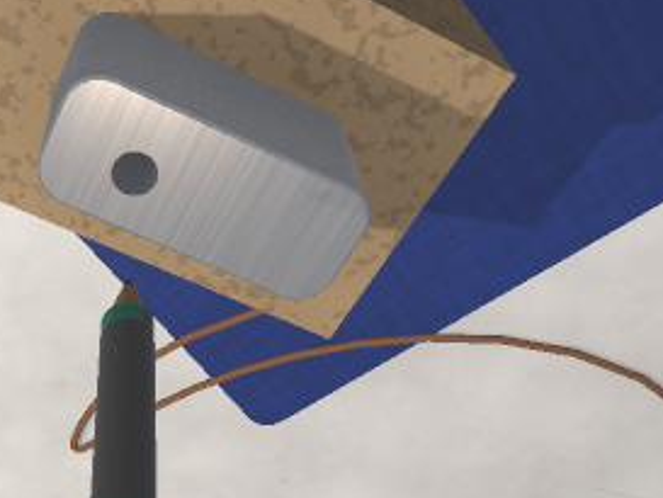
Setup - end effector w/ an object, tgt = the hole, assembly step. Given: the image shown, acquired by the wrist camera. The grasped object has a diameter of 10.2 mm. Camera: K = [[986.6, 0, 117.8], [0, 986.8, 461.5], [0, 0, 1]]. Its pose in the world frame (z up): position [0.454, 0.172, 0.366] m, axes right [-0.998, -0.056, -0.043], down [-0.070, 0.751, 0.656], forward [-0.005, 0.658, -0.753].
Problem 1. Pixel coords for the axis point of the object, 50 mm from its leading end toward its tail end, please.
x=125, y=438
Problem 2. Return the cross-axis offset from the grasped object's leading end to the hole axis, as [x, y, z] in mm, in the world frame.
[0.3, -2.8, 0.0]
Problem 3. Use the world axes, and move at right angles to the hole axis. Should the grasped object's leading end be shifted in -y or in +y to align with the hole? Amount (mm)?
-y, 2.8 mm
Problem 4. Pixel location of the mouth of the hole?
x=134, y=174
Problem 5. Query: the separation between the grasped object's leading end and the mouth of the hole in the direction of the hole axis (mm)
43.1 mm
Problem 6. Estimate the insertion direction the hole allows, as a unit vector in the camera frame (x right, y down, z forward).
[0.04, -0.66, 0.75]
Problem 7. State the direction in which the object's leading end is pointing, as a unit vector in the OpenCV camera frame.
[0.02, -0.66, 0.75]
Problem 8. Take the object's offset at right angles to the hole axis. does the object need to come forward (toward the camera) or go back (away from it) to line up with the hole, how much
forward, 2.8 mm
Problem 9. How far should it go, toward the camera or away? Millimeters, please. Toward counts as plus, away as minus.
+2.8 mm
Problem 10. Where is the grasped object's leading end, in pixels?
x=128, y=280
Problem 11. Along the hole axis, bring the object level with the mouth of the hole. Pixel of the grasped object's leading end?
x=135, y=185
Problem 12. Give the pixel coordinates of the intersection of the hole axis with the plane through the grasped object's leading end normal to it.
x=128, y=268
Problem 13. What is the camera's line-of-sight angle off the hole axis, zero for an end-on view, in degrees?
25 deg
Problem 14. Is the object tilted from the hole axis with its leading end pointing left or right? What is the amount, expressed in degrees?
Left, 1 deg
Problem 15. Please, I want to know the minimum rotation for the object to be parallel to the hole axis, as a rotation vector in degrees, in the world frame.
[0, 1, 0]
